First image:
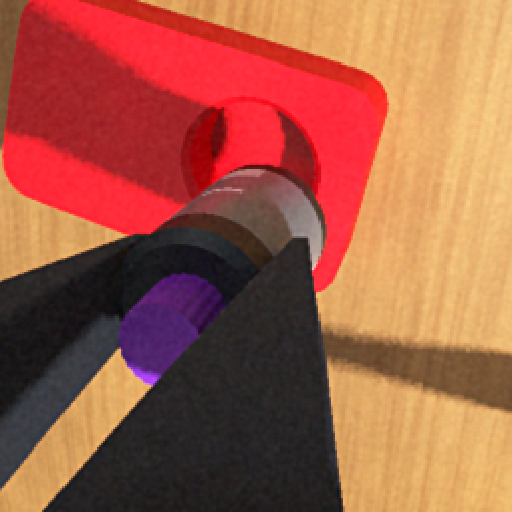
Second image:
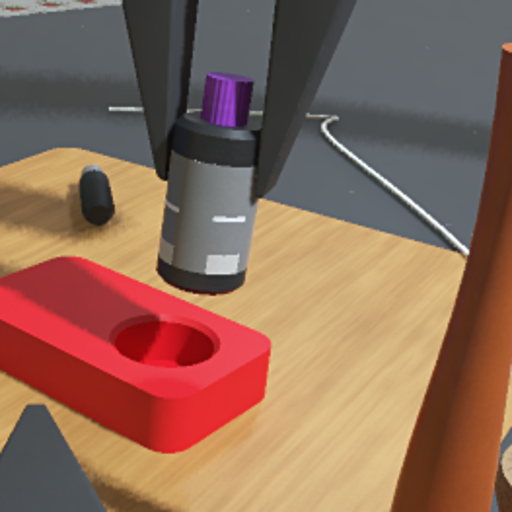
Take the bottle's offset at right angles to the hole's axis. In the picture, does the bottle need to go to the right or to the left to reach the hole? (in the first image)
It needs to go to the left.
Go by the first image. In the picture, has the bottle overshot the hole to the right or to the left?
It has overshot to the right.
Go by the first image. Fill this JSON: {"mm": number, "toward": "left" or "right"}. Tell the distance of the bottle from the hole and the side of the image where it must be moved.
{"mm": 11, "toward": "left"}
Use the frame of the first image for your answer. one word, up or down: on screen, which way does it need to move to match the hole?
up
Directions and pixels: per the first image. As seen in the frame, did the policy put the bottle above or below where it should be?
Below
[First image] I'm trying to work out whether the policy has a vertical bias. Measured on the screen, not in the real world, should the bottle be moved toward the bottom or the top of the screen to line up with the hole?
Top
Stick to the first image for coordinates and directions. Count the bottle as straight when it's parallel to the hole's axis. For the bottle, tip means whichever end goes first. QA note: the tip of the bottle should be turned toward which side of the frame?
Right
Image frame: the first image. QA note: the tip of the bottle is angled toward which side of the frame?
Left
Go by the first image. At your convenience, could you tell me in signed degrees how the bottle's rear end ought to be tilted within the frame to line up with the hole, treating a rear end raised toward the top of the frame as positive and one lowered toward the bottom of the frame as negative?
-5°
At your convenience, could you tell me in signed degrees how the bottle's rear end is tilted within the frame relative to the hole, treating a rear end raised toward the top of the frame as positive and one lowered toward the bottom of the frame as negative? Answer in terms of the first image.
+5°
